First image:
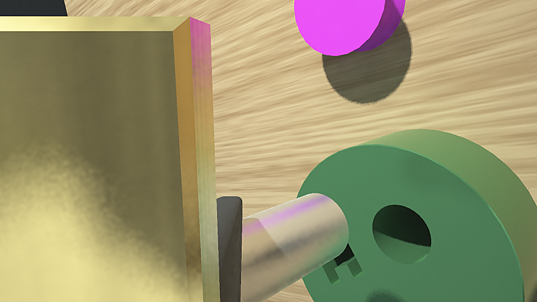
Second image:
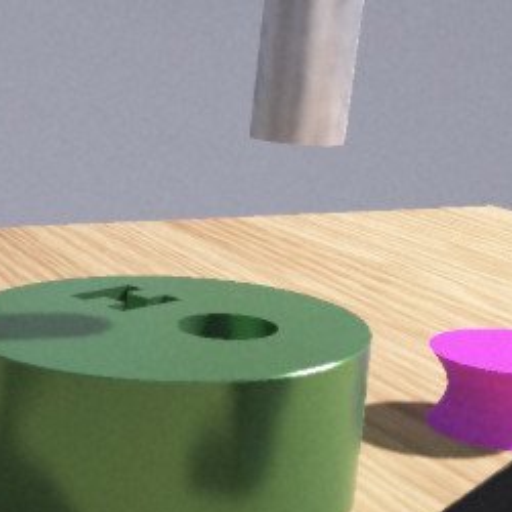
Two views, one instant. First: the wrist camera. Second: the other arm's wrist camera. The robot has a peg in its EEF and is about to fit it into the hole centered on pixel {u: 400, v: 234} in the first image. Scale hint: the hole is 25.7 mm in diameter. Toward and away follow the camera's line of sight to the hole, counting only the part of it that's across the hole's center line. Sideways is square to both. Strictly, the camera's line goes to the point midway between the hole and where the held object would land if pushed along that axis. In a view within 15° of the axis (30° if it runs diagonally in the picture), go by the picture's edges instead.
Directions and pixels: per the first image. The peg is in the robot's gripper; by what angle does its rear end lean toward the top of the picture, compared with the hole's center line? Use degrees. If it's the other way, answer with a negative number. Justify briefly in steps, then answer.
Tip at [319, 225]
30 mm back along its center line: [258, 255]
If it were straight, that would be at [258, 259]
The difference has a component of 3.4 px toward the top of the picture
At about 3.54 px/mm, that's 3.4 / 3.54 = 1.0 mm
Its rear end leans asin(1.0 / 30) = 2° that way, so its tip points toward the bottom of the picture
Answer: 2
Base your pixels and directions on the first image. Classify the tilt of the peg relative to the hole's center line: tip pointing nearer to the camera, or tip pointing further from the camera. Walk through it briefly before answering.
If it were straight, the peg would be seen about 42° from end-on
It's seen about 40° from end-on
Its rear end leans 42 - 40 = 2° nearer to the camera, so its tip points further from the camera
Answer: Further
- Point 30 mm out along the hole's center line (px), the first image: [363, 262]
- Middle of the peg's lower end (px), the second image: [296, 139]
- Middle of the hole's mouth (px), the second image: [226, 326]
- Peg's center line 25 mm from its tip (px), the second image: [309, 30]
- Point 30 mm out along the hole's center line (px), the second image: [234, 204]
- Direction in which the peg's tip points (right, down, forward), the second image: [-0.06, 0.92, 0.38]
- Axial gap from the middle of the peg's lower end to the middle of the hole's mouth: 44.1 mm
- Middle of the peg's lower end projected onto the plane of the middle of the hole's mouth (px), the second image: [282, 316]
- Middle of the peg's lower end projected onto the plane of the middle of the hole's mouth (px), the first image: [381, 192]
